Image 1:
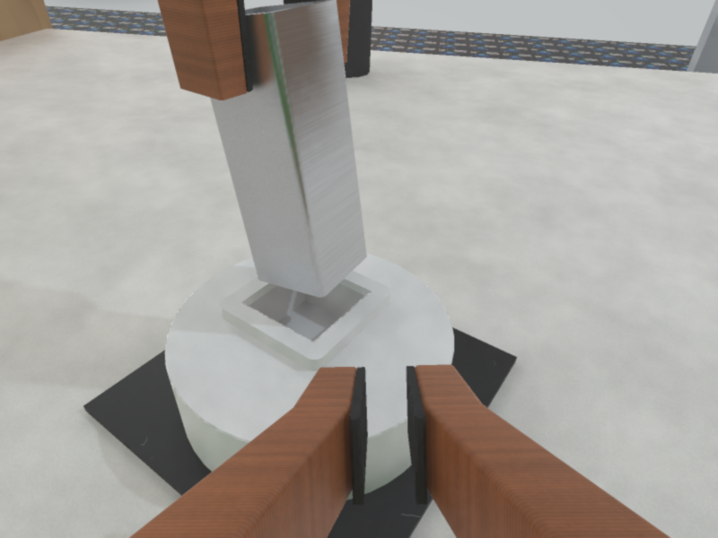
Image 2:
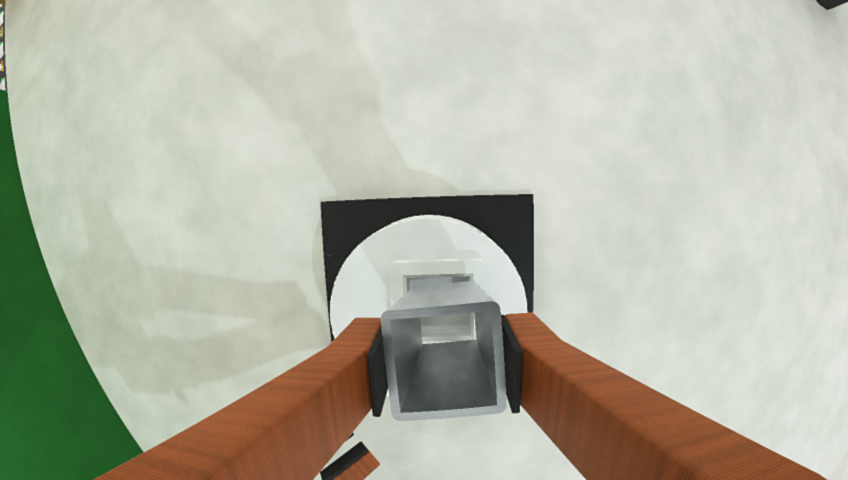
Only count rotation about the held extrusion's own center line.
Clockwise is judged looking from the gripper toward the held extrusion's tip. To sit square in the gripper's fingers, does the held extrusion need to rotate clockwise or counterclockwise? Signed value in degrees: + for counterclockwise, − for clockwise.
-4

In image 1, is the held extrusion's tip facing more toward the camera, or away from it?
Away

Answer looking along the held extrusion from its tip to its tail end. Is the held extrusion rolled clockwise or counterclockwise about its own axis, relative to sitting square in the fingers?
Clockwise
